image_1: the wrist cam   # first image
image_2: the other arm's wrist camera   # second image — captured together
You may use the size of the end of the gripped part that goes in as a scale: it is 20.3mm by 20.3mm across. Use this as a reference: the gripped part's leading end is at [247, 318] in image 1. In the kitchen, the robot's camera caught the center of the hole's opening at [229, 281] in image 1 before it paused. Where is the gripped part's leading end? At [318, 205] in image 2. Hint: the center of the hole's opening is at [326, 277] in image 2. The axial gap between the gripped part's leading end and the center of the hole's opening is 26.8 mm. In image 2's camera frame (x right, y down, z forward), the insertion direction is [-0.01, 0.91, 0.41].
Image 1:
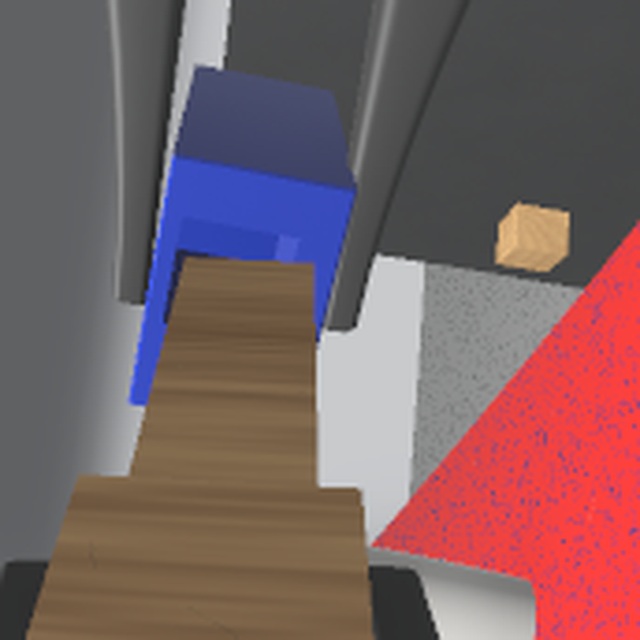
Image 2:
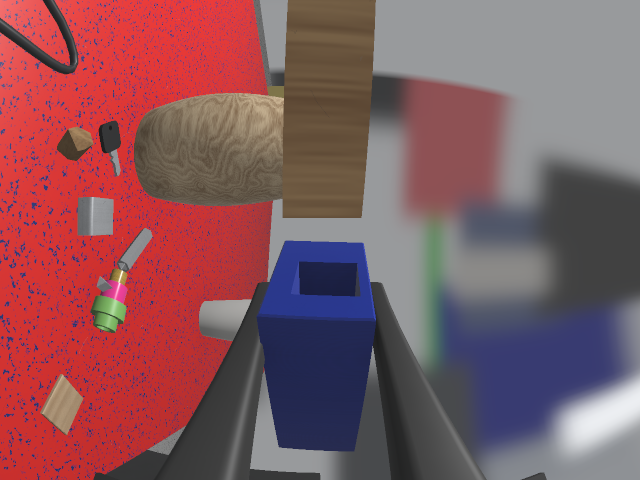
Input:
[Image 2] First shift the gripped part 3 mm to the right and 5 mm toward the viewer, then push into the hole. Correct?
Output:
Not yet. That move goes the wrong way. Tilt the gripped part's tail end 2° to the left, pivoting on its tip. Twist it 10° clockwise, as seen from its tail end. Move the gripped part 3 mm to the right and 5 mm away from the viewer. Then guide it straight in.
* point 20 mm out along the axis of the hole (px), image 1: [226, 326]
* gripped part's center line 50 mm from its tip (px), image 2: [326, 25]
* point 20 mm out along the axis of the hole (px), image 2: [327, 221]
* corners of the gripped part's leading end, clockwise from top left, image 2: [282, 194], [346, 195], [361, 217], [282, 218]
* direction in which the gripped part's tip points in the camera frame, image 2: [-0.04, 0.91, 0.42]
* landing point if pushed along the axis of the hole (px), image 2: [318, 285]
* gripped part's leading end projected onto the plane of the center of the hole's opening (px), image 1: [249, 258]
